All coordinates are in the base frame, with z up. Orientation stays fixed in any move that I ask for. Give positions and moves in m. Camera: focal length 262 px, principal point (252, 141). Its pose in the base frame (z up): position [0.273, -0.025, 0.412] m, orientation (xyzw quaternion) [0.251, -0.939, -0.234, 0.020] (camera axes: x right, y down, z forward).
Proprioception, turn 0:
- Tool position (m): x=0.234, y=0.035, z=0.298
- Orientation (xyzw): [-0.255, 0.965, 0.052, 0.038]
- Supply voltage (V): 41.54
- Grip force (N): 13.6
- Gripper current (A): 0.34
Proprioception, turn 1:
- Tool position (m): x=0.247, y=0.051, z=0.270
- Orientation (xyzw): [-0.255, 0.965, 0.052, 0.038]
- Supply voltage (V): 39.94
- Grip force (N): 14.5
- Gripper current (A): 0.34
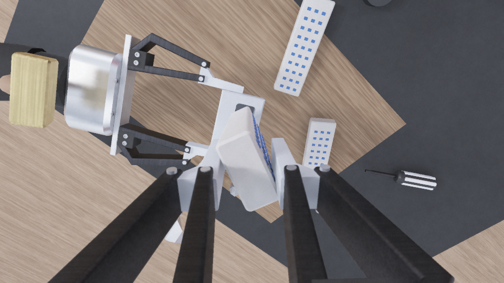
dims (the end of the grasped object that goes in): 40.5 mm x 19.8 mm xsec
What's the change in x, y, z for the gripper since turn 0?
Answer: x=0.013, y=0.016, z=-0.028
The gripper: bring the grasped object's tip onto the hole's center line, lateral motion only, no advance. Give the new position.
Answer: x=0.253, y=0.053, z=0.270
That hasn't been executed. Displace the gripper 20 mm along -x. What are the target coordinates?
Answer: x=0.227, y=0.051, z=0.270
